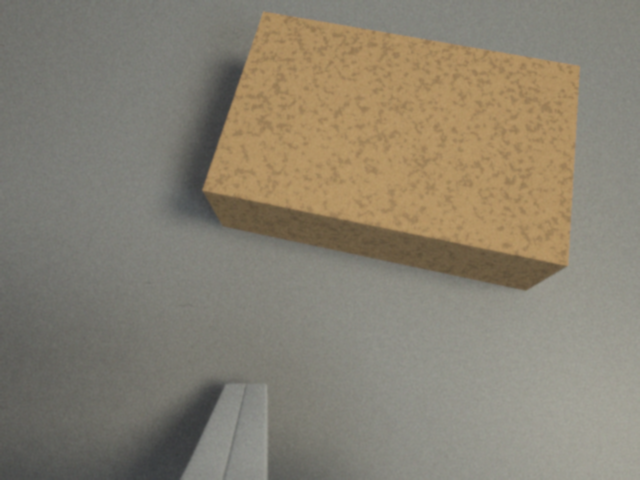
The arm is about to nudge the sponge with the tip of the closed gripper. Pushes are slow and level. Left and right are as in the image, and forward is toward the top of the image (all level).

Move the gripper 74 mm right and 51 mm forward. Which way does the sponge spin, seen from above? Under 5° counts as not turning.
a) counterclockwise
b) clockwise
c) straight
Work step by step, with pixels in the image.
The push goes from [246, 388] to [498, 211].
In the image, it goes mostly right.
The center of mass is at [393, 149]. Projected to the push's height, it's at [391, 157].
The push's line passes below the center of mass.
Pushing right, below the center of mass, turns it counterclockwise.
Answer: a

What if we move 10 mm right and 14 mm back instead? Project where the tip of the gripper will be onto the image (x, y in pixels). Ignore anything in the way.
[283, 445]

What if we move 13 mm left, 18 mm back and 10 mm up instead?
[182, 465]

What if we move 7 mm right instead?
[273, 388]

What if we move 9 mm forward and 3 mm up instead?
[246, 353]

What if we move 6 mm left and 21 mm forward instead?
[230, 309]
